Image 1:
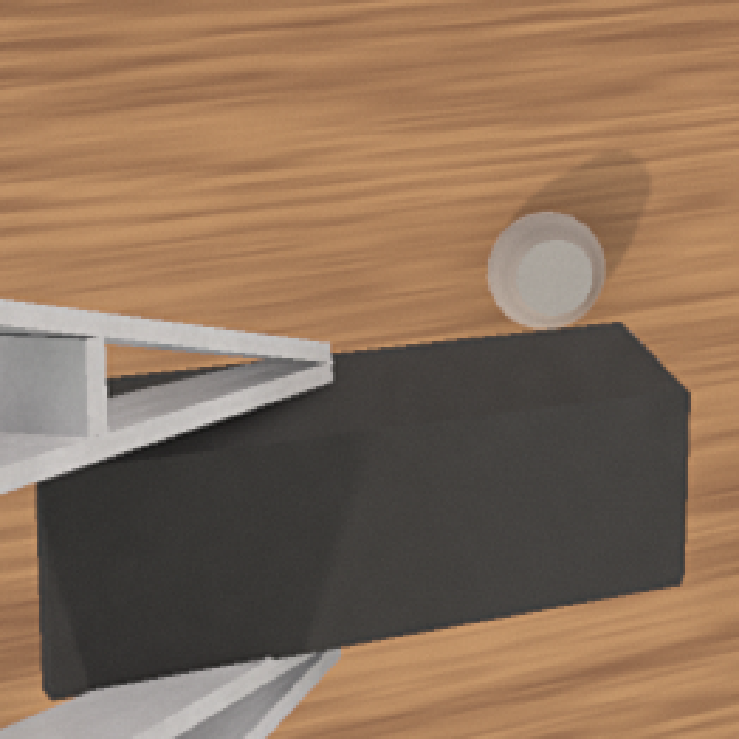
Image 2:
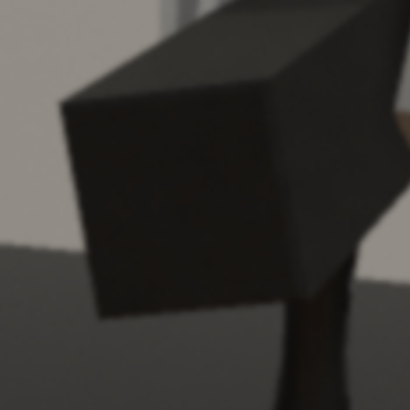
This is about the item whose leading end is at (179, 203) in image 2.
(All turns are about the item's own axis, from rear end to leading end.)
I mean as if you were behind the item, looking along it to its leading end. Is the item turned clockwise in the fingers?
yes
